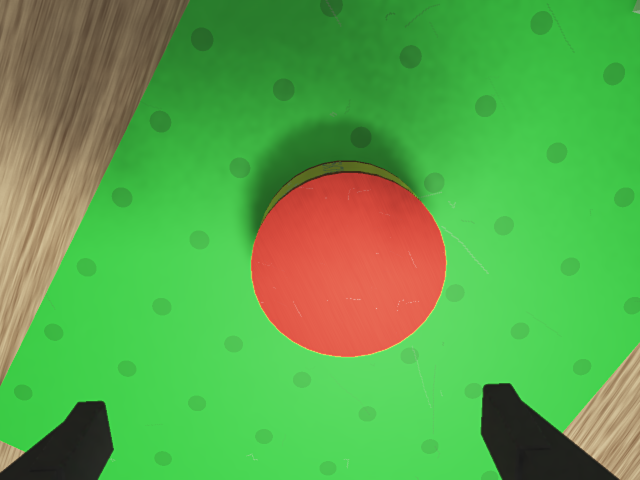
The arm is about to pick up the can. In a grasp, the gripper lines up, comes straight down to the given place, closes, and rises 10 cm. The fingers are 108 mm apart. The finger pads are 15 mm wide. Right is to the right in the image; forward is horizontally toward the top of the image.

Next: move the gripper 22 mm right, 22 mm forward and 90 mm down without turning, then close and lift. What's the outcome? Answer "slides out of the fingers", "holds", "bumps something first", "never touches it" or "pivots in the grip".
holds

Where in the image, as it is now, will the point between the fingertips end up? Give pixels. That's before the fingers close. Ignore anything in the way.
(352, 248)

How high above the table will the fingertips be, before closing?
30 mm
